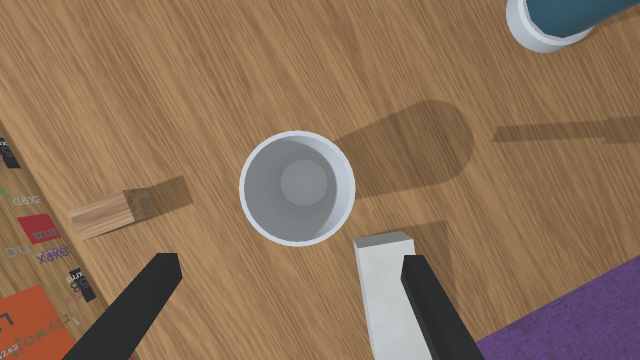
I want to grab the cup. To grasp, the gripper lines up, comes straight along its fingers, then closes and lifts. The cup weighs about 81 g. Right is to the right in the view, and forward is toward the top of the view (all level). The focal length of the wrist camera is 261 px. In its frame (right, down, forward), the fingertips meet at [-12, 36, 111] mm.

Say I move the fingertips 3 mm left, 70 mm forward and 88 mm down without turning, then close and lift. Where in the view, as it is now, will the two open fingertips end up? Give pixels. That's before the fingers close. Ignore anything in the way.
[236, 130] and [361, 132]

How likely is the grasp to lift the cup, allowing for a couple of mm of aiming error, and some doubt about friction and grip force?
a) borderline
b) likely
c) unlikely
c
